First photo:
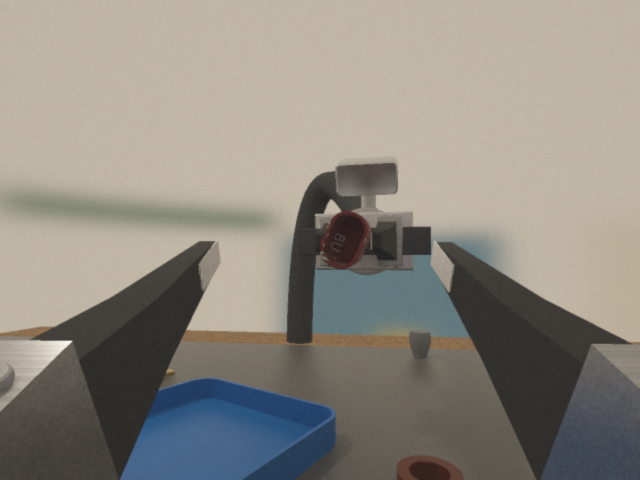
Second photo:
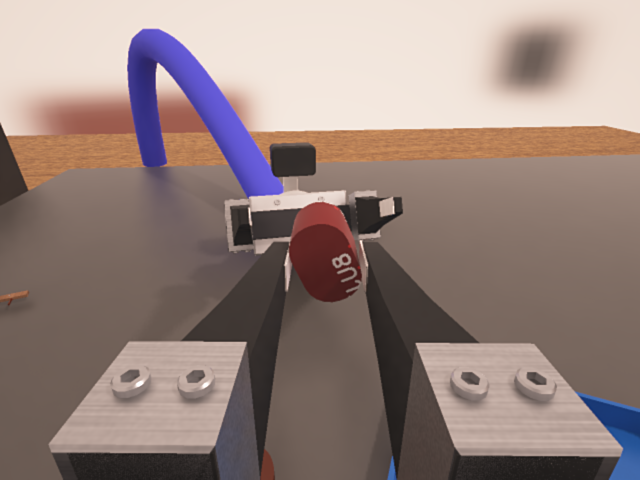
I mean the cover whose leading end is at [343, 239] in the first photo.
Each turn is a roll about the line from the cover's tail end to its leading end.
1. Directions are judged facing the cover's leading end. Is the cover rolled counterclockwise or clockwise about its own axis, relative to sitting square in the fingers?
clockwise
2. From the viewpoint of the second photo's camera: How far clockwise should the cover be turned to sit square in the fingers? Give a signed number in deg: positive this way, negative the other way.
+23.9
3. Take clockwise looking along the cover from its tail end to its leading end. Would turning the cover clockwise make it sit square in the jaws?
yes
